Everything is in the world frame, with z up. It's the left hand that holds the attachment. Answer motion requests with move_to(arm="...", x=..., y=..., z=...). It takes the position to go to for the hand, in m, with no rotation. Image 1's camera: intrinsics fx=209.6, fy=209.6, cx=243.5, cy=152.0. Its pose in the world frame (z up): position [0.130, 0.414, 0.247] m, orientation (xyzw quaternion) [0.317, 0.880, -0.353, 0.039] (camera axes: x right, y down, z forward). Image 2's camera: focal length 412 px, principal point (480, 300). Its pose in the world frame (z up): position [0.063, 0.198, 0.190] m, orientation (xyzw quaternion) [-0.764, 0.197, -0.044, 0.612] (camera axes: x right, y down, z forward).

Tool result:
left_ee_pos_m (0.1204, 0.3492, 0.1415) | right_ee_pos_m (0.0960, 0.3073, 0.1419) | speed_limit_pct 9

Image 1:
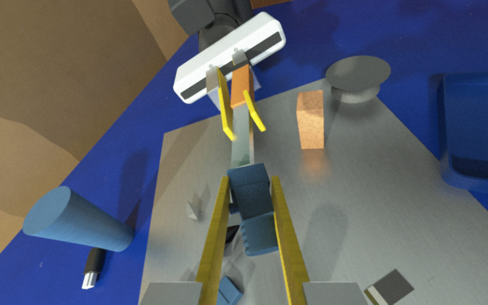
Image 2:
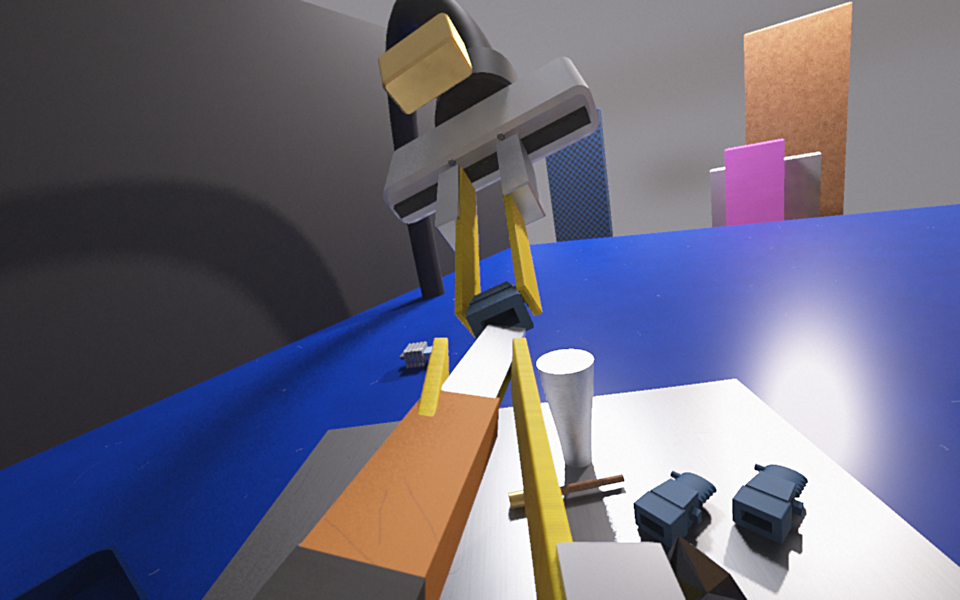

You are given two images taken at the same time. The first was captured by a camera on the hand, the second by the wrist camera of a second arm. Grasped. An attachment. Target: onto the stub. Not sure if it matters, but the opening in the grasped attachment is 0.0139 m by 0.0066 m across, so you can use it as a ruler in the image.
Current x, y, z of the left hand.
(0.1204, 0.3492, 0.1415)
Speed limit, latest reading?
9%
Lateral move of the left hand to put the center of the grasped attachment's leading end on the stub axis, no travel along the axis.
move_to(arm="left", x=0.1228, y=0.3473, z=0.1382)
